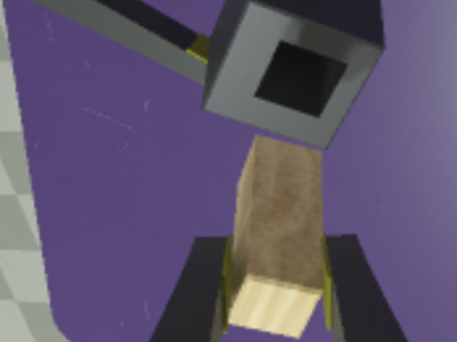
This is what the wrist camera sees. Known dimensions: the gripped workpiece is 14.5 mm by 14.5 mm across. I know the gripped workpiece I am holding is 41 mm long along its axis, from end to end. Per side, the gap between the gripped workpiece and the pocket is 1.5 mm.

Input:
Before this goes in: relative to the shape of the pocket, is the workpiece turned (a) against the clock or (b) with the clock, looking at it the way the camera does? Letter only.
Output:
a
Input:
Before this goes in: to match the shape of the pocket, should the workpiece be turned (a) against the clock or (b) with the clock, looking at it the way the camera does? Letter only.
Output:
b
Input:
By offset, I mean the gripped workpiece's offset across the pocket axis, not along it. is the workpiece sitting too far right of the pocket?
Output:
no
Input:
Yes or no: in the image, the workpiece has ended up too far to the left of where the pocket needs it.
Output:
Yes
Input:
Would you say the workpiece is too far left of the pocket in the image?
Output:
Yes
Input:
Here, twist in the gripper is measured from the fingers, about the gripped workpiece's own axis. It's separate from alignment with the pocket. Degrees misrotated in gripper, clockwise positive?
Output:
+17°
